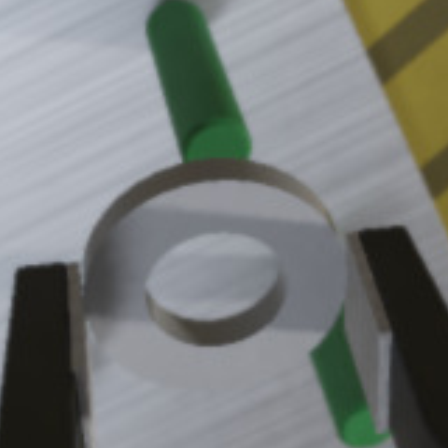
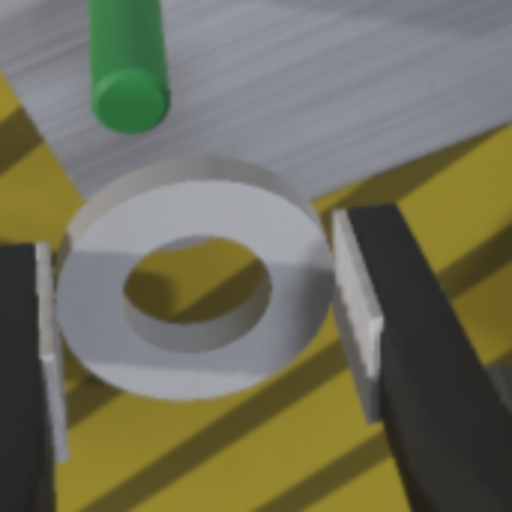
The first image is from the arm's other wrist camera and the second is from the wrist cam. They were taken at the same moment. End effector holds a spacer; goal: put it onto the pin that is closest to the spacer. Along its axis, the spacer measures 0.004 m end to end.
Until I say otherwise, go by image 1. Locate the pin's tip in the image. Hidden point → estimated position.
(217, 152)
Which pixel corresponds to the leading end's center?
(211, 265)
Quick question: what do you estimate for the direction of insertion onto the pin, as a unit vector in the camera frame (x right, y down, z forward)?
[-0.18, -0.51, 0.84]
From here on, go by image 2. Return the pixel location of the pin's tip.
(131, 105)
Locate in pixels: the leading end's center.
(191, 267)
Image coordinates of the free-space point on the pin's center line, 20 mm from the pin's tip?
(138, 220)
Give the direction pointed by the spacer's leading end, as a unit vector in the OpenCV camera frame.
[-0.13, -0.55, 0.83]
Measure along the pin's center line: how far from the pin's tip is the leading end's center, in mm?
25.4 mm
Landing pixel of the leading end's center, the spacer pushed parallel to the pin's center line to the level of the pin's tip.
(175, 118)
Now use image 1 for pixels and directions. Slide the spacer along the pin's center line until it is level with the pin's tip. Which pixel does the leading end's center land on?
(176, 142)
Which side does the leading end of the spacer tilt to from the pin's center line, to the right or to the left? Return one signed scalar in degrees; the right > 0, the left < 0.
3
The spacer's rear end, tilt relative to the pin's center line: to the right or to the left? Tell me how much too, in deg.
left, 3 deg
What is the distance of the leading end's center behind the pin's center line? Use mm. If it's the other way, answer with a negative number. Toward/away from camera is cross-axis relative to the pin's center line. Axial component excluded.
-3.0
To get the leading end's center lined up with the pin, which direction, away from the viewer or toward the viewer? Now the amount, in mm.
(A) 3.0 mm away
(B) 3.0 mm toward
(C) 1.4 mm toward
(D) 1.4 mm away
A
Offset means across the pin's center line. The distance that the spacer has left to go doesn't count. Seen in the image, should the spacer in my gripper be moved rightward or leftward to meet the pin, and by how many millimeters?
Rightward, 4.3 mm
